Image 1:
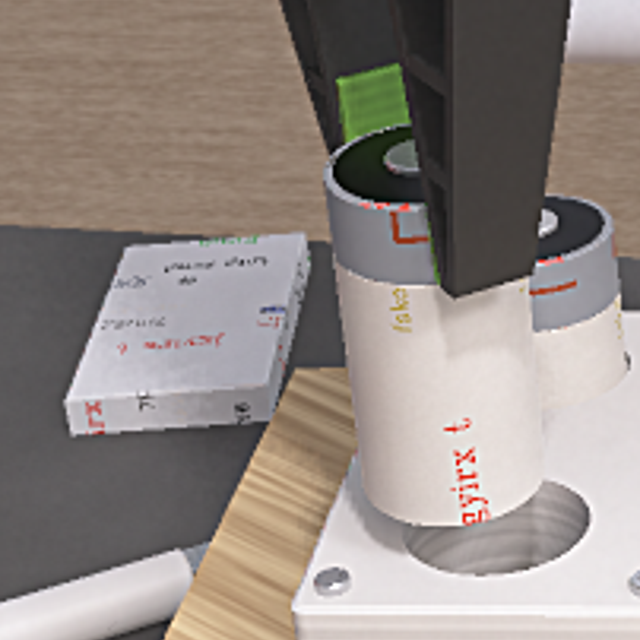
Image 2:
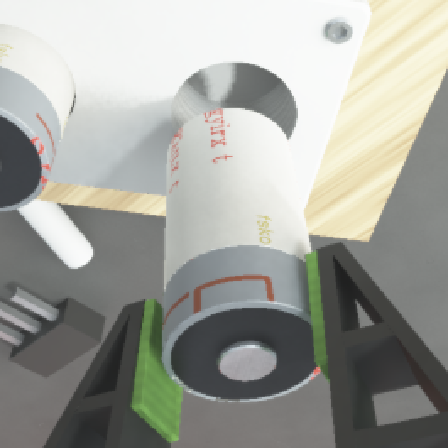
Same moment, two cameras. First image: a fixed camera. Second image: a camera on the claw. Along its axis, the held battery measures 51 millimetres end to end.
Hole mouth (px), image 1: (496, 524)
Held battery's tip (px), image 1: (454, 476)
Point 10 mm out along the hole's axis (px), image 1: (488, 463)
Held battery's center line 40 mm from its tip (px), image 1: (426, 228)
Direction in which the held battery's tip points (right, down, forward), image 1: [0.10, 0.87, 0.48]
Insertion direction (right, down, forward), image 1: [0.12, 0.90, 0.43]
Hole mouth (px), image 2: (234, 117)
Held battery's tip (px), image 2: (229, 159)
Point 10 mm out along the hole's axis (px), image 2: (234, 146)
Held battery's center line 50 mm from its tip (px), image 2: (247, 357)
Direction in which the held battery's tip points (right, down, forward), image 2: [-0.07, -0.67, 0.74]
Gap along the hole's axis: 7.9 mm
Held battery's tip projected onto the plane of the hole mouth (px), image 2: (229, 137)
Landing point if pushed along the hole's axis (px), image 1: (460, 523)

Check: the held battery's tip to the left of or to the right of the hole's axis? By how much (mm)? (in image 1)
Left, 5.1 mm

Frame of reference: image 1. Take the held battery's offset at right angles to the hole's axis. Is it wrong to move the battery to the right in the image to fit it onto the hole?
No

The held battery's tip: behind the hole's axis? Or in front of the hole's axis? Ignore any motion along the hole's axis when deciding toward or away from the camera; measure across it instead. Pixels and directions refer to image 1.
Behind

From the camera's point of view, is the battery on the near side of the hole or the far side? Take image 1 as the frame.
The far side.

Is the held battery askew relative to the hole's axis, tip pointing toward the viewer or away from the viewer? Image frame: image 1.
Away

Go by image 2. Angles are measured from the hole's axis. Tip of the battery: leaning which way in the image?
Left

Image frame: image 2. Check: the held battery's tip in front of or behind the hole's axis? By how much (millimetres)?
Behind, 5.2 mm
